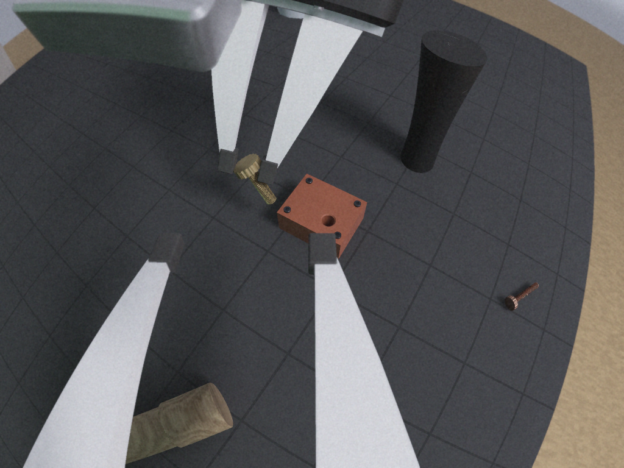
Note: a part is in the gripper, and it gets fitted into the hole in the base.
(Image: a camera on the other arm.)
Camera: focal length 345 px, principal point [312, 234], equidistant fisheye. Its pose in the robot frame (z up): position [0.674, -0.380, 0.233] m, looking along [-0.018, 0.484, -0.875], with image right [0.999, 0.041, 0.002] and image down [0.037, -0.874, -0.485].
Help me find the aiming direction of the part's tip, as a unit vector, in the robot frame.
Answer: [0.44, -0.24, -0.86]
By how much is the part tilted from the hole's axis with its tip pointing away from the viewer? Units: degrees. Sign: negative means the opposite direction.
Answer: -18
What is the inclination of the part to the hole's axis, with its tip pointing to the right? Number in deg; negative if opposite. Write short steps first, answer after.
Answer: Tip at [271, 200]
30 mm back along its center line: [249, 169]
If it were straight, that would be at [267, 174]
The difference has a component of 19.0 px to the left
At about 1.54 px/mm, that's 19.0 / 1.54 = 12.3 mm
Its tail end leans asin(12.3 / 30) = 24° that way, so its tip points to the right
Answer: 24
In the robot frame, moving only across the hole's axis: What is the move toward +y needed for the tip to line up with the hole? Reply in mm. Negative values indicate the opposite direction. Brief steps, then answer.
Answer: Move to the right ≈ 39.2 mm, along [0.99, 0.10, 0.00]
Move away from the viewer ≈ -11.8 mm, along [-0.10, 0.99, 0.00]
y: 39.2 × 0.1 + -11.8 × 0.99 = -7.8 mm
Answer: -7.8
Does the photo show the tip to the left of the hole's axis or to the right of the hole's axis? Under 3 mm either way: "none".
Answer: left
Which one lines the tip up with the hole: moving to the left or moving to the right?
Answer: right
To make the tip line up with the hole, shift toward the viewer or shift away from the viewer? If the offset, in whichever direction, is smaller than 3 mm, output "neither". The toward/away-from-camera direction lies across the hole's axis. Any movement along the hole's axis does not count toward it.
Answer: toward
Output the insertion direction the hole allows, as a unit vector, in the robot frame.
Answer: [0.00, 0.00, -1.00]
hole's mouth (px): [328, 220]
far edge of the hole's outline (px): [327, 214]
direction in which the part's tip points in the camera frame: [0.43, 0.65, 0.63]
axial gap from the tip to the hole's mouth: 10.7 mm
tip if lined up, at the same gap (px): [328, 212]
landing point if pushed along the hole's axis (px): [273, 209]
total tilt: 30°
